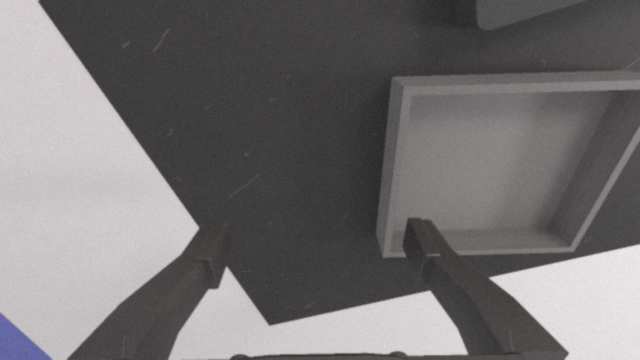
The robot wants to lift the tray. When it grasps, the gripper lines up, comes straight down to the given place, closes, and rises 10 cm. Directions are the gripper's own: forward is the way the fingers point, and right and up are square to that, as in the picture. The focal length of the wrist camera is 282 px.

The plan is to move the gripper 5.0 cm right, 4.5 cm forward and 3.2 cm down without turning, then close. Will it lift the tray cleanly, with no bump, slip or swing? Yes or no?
Yes

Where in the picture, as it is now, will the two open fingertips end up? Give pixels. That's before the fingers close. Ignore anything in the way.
(335, 224) and (455, 222)
